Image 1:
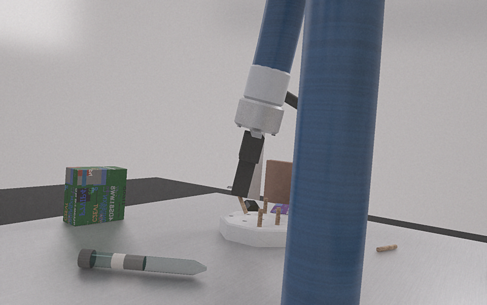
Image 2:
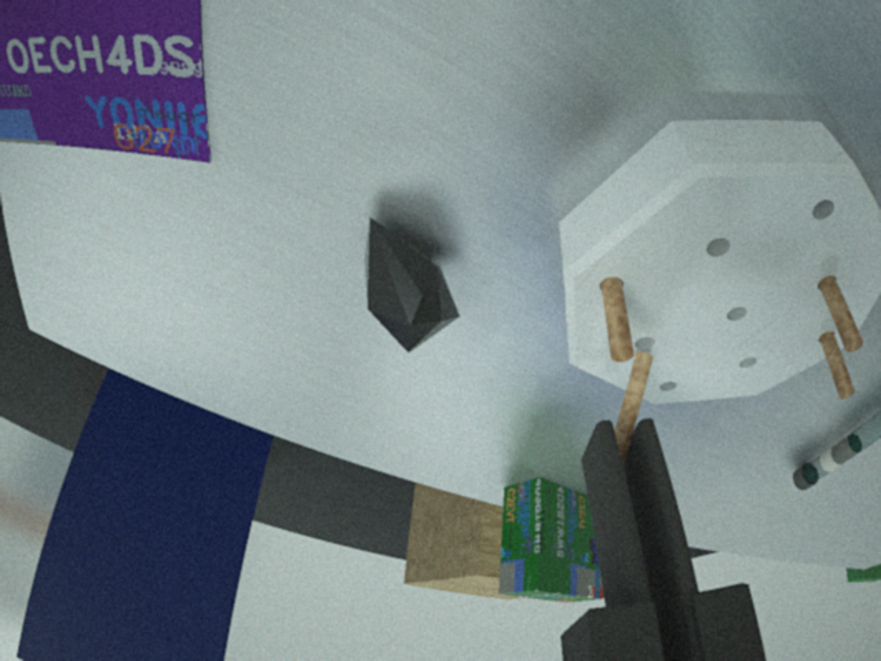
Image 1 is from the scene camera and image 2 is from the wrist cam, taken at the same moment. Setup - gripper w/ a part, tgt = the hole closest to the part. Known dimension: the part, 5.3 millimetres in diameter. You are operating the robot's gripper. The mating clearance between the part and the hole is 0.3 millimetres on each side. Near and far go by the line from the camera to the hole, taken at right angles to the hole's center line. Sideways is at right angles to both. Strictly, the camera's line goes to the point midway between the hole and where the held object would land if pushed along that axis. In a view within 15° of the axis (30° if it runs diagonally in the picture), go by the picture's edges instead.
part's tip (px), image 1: [246, 213]
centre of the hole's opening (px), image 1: [248, 214]
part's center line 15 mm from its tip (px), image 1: [241, 202]
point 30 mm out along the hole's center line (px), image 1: [250, 191]
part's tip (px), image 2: [644, 354]
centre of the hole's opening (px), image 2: [644, 343]
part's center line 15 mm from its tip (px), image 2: [631, 405]
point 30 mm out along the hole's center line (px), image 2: [659, 443]
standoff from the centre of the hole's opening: 1.4 mm
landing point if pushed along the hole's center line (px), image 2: [644, 350]
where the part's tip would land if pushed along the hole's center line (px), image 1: [246, 214]
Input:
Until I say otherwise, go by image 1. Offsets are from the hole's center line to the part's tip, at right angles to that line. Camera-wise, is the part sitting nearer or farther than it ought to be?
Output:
nearer
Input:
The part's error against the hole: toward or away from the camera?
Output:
Toward
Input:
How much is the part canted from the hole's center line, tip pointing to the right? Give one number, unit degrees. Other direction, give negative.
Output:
+26
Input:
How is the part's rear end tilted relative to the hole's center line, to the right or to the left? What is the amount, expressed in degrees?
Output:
26 degrees left
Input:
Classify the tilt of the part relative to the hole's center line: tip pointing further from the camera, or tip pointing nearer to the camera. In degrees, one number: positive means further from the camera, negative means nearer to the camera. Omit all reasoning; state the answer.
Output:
-14
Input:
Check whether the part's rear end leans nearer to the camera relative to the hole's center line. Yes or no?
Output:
no
